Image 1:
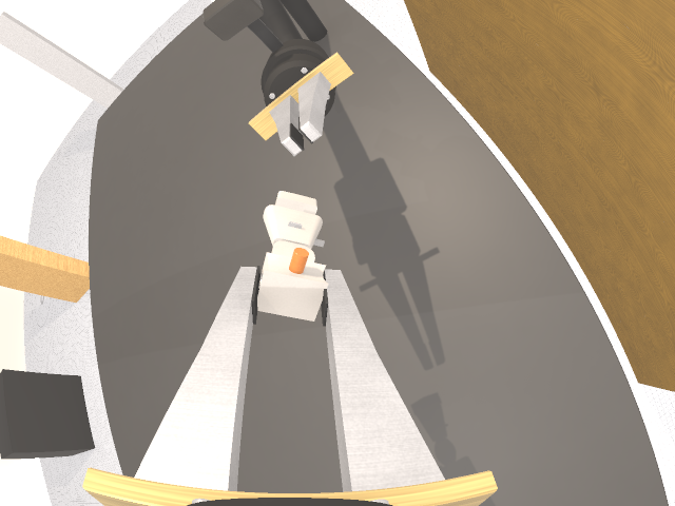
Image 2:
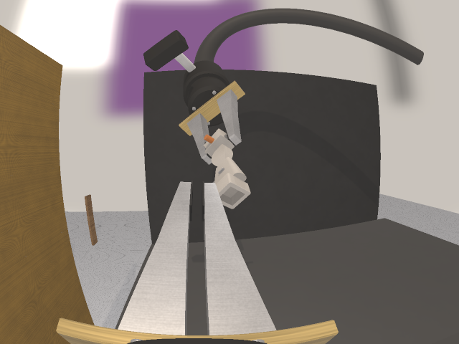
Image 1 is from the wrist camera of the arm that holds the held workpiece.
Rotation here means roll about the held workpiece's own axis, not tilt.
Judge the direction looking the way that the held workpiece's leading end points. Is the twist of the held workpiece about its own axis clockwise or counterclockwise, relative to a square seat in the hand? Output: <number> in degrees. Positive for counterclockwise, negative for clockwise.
-12
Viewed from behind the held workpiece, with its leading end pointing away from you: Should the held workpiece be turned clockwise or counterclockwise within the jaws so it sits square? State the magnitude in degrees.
12° counterclockwise
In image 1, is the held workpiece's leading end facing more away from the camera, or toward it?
away
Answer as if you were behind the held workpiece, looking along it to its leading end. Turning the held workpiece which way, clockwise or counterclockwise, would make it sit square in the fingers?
counterclockwise
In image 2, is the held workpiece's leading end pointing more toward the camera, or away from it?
toward
